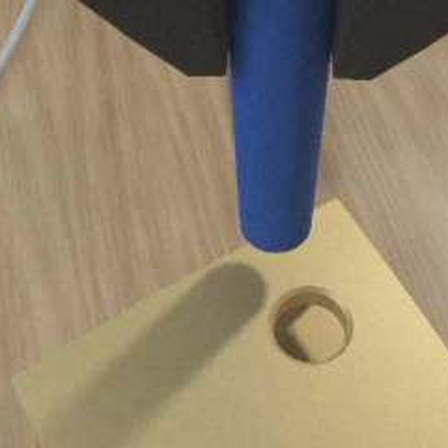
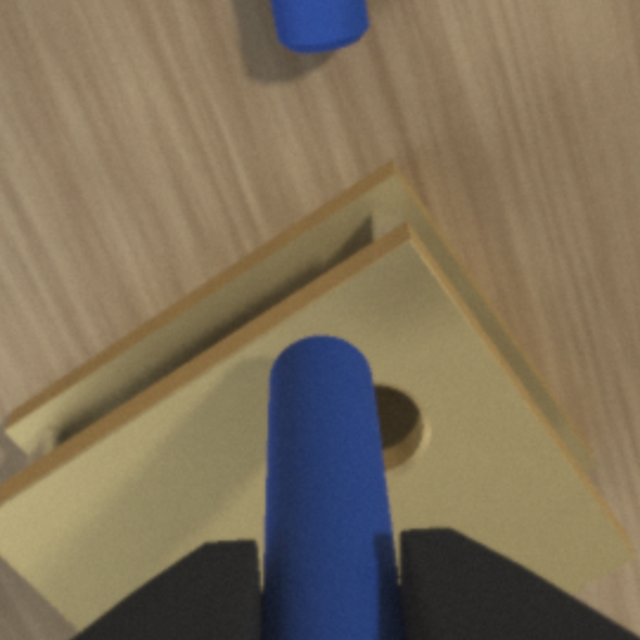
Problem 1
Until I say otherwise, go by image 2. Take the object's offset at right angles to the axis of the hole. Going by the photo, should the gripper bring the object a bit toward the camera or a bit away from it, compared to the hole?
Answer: A bit away from the camera, 16.0 mm.
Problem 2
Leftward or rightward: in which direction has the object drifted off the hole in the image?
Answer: Leftward
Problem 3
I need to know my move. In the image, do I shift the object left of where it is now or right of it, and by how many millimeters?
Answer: Right of it, 6.6 mm
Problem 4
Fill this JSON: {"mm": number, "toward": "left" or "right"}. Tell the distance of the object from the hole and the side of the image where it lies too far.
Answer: {"mm": 6.6, "toward": "left"}
